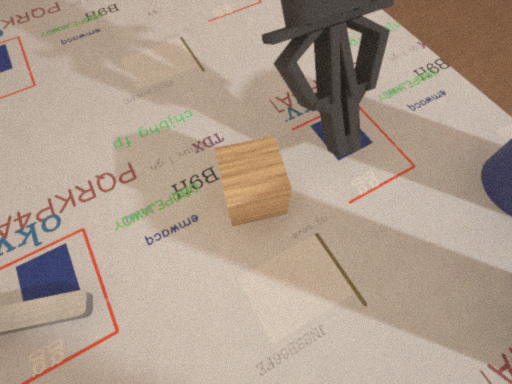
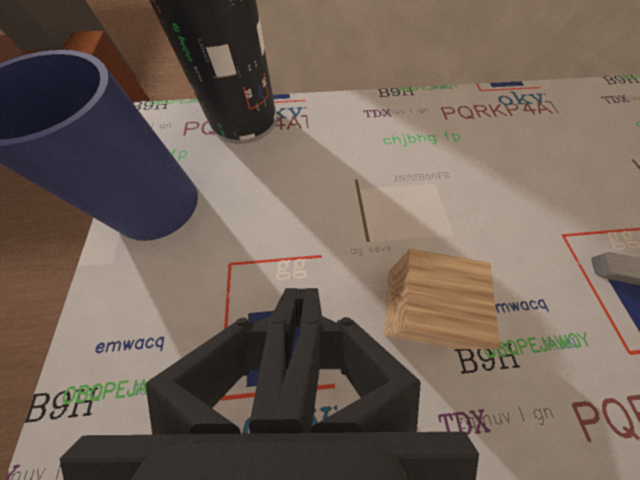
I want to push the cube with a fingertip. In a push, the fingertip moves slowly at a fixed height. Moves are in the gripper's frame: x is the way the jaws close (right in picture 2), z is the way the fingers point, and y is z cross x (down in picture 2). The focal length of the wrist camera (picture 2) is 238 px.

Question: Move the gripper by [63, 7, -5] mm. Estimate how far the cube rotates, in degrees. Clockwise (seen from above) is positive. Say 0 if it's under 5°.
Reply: -35

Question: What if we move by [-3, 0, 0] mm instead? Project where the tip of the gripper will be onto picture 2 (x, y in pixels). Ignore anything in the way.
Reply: [297, 301]

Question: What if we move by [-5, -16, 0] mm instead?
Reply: [293, 276]
